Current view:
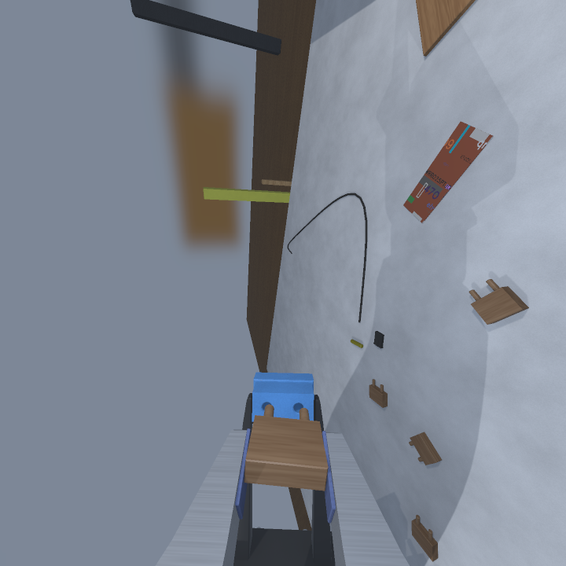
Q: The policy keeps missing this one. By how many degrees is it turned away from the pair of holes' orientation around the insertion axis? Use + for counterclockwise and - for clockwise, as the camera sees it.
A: -4°

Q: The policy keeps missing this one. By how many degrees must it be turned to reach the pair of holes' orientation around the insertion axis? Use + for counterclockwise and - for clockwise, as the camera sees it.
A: 4°

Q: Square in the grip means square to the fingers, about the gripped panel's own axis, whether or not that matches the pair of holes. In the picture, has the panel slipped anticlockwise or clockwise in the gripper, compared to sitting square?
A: clockwise

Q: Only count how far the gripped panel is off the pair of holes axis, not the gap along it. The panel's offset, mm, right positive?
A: 2.1 mm

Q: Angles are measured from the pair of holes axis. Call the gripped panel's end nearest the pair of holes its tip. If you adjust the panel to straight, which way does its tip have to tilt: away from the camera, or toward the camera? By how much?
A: Away from the camera, 7 degrees

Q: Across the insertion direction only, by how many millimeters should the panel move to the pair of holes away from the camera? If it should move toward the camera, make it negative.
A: +4.7 mm
